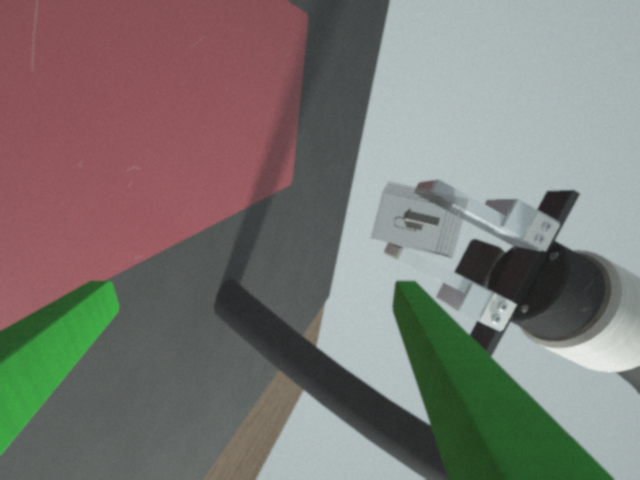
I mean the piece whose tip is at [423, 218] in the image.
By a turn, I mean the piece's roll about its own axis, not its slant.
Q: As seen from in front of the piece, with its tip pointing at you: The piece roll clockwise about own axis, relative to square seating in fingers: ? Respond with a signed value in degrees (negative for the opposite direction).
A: -12.4
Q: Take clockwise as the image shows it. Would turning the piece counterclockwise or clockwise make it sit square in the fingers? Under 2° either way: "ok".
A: clockwise
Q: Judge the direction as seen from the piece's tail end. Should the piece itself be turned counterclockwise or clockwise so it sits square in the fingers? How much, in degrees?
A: counterclockwise, 12.4°
